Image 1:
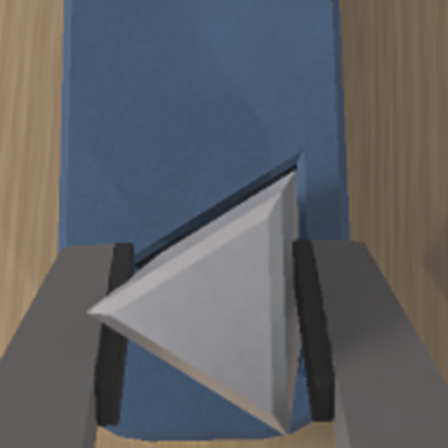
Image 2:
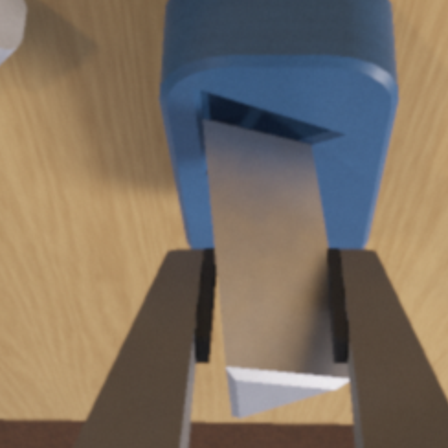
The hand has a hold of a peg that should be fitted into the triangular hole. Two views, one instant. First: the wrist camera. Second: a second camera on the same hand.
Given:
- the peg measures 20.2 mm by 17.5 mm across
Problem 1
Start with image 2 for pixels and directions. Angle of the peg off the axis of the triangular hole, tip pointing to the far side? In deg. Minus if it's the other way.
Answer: 5
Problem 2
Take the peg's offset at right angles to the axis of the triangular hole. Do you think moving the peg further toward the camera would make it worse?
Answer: No
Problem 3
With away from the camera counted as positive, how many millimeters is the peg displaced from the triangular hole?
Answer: 2 mm
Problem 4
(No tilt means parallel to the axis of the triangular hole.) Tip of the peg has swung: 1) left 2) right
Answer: 1
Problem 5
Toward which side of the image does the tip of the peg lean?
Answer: Left
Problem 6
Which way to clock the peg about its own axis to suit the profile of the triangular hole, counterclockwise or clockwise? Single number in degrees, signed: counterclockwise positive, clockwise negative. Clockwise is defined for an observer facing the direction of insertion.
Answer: 0
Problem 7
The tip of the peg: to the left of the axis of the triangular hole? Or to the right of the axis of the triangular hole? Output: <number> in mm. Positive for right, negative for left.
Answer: -1
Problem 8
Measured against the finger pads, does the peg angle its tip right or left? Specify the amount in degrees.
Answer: 6° left
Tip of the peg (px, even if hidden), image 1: (253, 251)
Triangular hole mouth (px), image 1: (244, 263)
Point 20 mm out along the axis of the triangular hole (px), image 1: (249, 274)
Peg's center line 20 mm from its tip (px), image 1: (239, 274)
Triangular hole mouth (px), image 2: (248, 134)
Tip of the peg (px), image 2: (241, 145)
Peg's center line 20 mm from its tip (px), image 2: (253, 251)
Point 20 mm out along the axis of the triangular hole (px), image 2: (246, 245)
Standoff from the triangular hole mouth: 1 mm
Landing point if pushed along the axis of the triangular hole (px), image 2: (241, 139)
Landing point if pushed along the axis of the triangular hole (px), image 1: (253, 250)
